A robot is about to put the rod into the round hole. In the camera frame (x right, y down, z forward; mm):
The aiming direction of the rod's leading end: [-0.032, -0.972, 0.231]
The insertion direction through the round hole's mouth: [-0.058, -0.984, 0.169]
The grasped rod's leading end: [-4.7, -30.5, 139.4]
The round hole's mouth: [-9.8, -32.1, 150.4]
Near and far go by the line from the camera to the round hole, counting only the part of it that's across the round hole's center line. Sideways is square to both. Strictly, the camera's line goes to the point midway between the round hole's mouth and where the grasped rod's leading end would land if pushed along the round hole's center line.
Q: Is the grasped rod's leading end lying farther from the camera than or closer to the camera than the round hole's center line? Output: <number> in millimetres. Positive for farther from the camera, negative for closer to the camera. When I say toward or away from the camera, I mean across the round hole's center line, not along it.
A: -10.6
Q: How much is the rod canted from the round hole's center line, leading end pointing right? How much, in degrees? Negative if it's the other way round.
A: +2
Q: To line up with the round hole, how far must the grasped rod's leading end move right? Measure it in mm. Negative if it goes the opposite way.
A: -4.6
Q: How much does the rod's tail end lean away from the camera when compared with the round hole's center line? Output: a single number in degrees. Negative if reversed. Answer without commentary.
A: -4
